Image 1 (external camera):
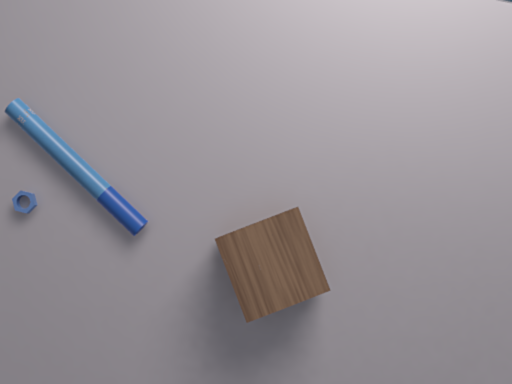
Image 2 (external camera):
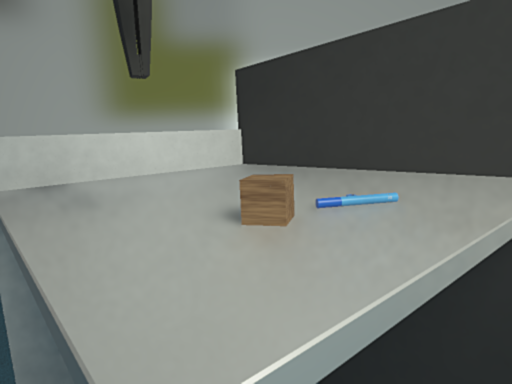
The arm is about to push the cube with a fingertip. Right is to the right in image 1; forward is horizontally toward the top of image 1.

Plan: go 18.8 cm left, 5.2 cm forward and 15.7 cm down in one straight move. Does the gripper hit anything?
Yes
